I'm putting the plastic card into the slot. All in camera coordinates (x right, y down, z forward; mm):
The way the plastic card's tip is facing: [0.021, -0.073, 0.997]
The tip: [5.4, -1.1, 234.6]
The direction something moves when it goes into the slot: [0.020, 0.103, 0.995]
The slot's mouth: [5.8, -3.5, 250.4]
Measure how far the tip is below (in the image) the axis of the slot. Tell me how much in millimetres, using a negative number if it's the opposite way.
+4.0
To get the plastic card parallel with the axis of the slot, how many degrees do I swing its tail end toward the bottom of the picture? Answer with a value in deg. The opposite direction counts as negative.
-10
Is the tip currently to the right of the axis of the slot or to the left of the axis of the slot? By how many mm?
0.0 mm
